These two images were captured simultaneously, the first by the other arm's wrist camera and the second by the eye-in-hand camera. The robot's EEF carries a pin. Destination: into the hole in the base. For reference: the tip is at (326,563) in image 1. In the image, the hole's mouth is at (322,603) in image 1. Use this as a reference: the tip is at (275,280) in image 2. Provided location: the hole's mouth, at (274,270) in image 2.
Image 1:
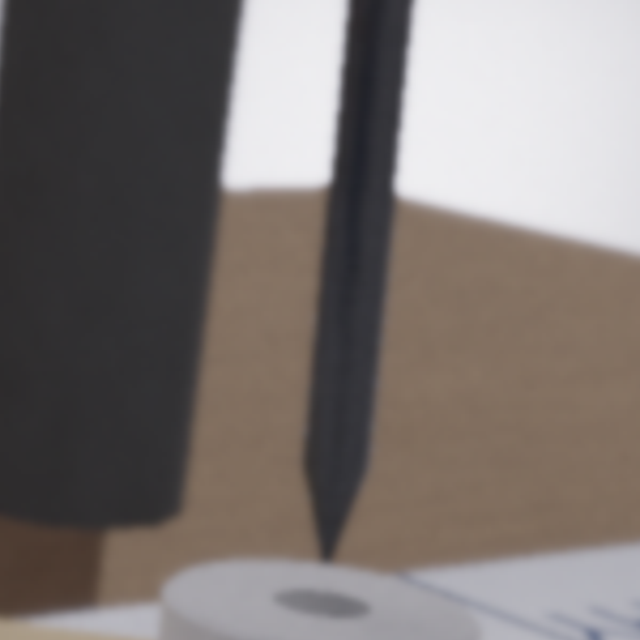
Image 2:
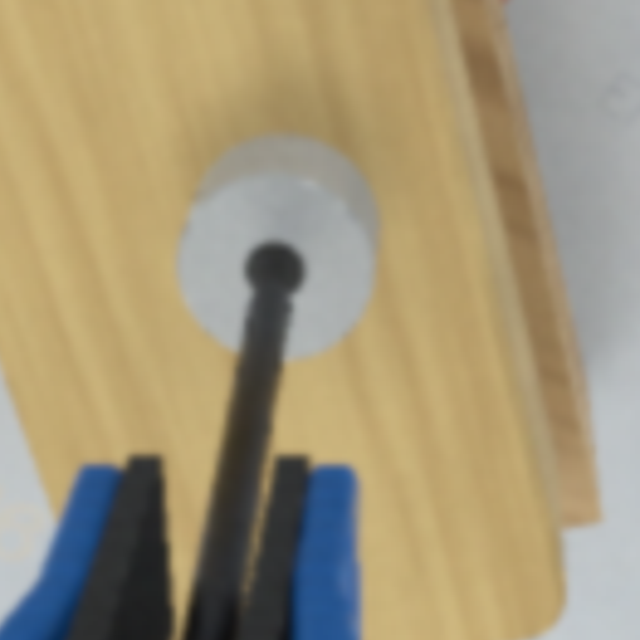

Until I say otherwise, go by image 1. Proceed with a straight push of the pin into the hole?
No. Swing the pin's back end 2° right, pivoting on its tip. Then push it straight in.

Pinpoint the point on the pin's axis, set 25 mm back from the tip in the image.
(368,124)

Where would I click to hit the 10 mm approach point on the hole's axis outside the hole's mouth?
(345,434)

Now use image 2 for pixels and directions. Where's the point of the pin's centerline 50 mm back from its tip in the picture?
(225,551)

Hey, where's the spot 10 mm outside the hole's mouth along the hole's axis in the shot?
(265,310)

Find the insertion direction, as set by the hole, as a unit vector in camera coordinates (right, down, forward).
[0.00, -0.47, 0.88]

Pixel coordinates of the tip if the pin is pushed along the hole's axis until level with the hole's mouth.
(277,271)

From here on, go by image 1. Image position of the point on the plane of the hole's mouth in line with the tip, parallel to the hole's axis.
(320,604)

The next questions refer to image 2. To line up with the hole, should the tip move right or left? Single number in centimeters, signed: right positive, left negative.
0.0
